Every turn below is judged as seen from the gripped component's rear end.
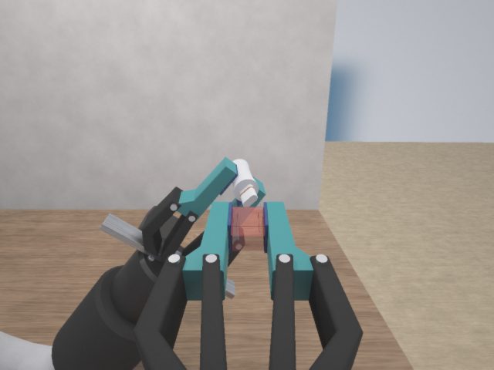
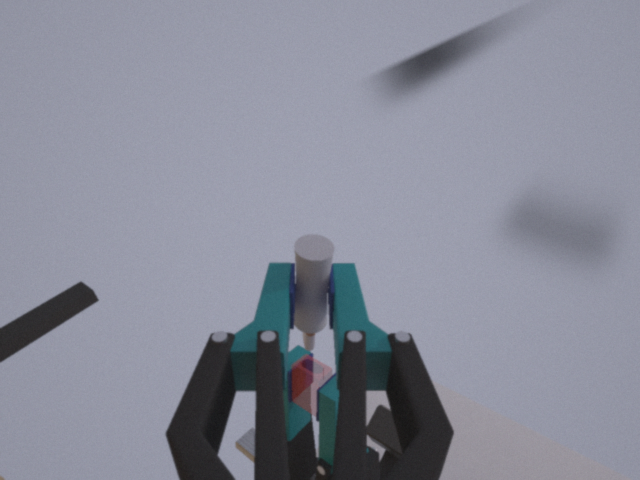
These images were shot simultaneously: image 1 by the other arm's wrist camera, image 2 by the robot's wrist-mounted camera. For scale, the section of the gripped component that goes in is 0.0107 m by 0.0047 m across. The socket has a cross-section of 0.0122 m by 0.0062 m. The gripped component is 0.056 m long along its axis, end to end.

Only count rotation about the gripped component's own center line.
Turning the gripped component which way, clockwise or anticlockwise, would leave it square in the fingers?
Clockwise
